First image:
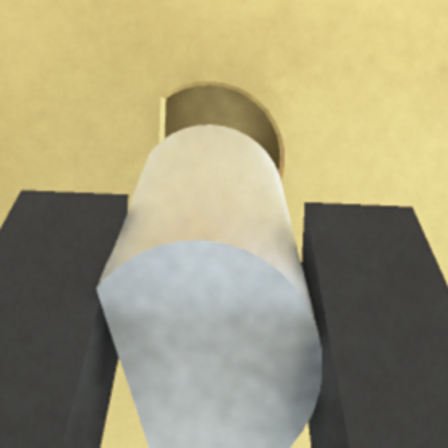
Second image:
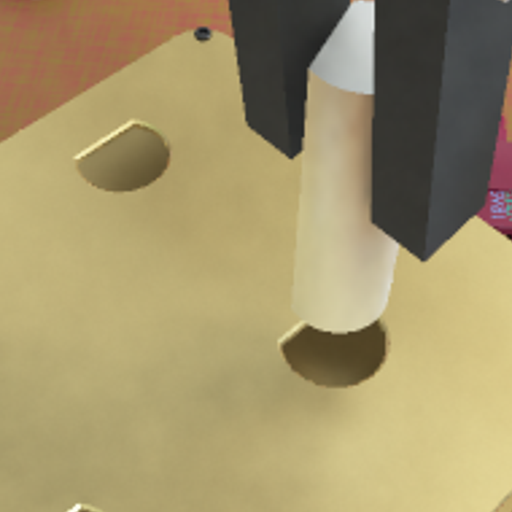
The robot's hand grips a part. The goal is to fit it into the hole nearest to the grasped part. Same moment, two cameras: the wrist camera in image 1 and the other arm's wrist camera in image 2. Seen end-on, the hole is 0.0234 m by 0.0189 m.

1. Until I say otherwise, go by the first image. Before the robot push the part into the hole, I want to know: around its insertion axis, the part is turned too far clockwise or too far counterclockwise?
Too far counterclockwise
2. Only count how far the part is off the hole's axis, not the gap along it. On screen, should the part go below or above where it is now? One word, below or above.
above
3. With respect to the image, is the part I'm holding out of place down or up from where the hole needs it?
down
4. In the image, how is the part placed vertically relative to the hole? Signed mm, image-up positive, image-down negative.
-1.9 mm
